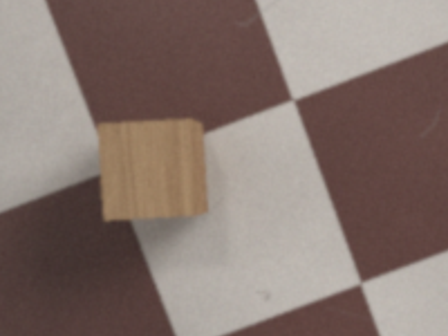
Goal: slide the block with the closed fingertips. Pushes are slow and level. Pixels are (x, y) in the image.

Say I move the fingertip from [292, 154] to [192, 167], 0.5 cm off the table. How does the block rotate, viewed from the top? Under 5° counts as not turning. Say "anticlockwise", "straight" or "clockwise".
straight
